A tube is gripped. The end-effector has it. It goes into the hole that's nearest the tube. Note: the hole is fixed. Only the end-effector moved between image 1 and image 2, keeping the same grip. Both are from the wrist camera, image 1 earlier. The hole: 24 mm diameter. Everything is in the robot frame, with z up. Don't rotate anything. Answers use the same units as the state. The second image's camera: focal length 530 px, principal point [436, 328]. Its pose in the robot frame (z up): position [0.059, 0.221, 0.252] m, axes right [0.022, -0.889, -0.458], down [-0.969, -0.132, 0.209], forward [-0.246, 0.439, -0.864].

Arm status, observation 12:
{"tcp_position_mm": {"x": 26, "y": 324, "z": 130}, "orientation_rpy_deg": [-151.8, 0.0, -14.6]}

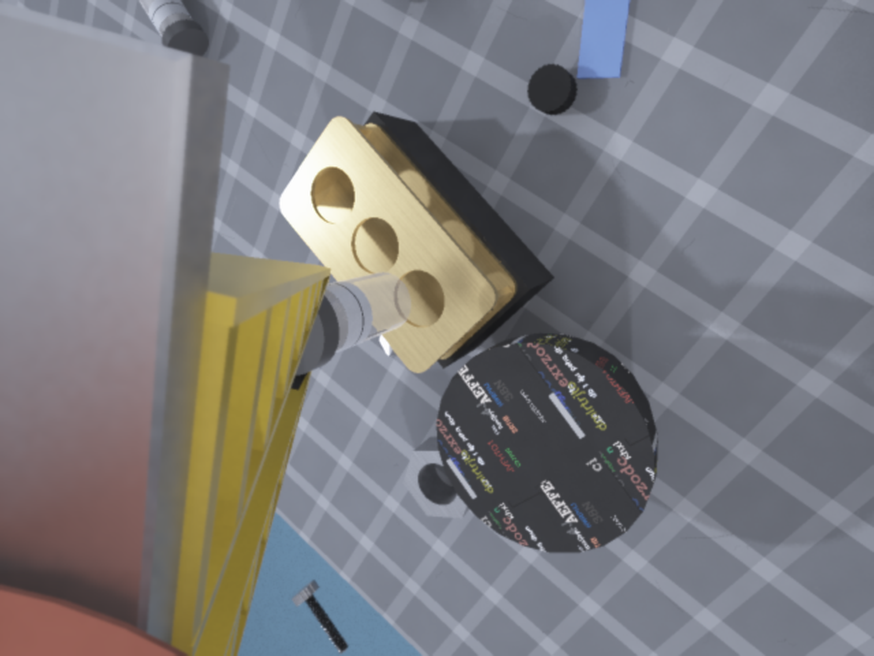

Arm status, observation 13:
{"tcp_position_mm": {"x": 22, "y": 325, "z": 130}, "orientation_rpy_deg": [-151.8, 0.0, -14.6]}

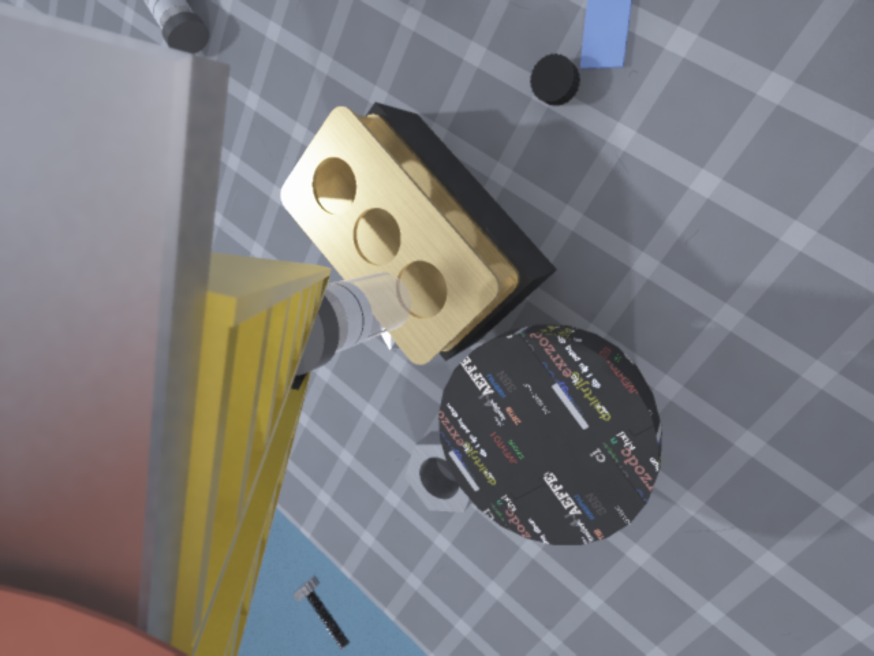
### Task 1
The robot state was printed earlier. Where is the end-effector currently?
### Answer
{"x": 22, "y": 325, "z": 130}
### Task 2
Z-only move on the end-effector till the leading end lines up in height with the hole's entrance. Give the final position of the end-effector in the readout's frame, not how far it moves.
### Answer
{"x": 22, "y": 325, "z": 102}
